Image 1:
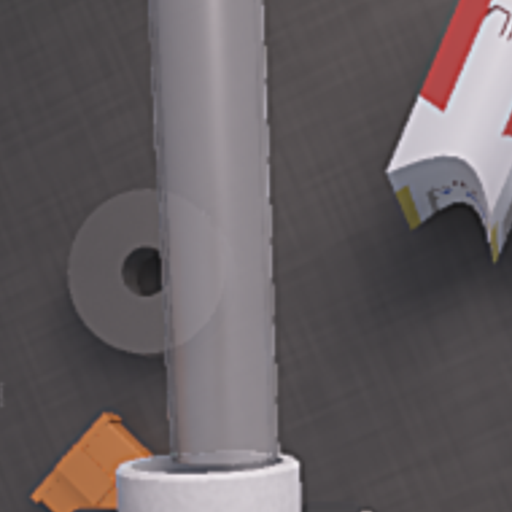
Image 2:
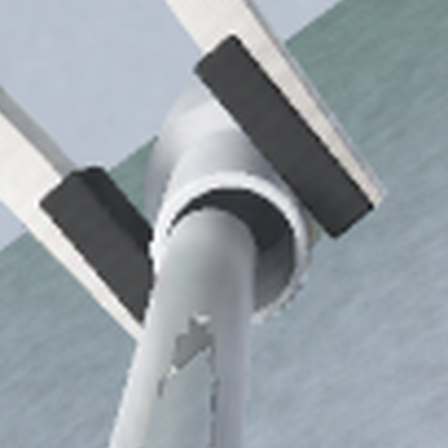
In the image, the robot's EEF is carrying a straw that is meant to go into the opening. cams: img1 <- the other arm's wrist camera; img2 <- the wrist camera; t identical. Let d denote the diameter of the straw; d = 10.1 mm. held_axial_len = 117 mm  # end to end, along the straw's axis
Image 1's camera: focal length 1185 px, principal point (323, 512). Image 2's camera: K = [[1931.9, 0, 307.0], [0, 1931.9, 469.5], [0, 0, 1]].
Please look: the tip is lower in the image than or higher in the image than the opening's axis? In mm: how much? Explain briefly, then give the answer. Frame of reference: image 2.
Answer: Tip at (210, 254), opening at (231, 252)
Gap along the axis ≈ 0.6 mm
Pushed straight in, it lands at (210, 253)
Its miss has a component of 0.8 px down in the image
Scale that way ≈ 8.94 px/mm
Offset = 0.8 / 8.94 = 0.1 mm
=> lower, 0.1 mm
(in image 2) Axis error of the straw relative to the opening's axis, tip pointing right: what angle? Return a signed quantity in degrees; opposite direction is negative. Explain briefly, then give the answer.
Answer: Tip at (210, 254)
50 mm back along its center line: (188, 382)
If it were straight, that would be at (188, 382)
The difference has a component of 0.0 px right
At about 11.75 px/mm, that's 0.0 / 11.75 = 0.0 mm
Its back end leans asin(0.0 / 50) = 0° that way
=> 0
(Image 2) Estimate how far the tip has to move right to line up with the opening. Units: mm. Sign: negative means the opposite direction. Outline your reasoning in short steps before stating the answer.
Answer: Tip at (210, 254), opening at (231, 252)
Gap along the axis ≈ 0.6 mm
Pushed straight in, it lands at (210, 253)
Its miss has a component of 20.1 px left
Scale that way ≈ 9.1 px/mm
Offset = 20.1 / 9.1 = 2.2 mm
=> 2.2
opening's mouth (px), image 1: (207, 462)
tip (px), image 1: (225, 457)
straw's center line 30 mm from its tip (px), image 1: (211, 125)
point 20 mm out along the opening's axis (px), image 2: (225, 295)
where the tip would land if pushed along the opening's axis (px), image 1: (225, 464)
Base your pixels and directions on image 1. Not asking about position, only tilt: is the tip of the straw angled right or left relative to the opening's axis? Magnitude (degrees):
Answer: 0°
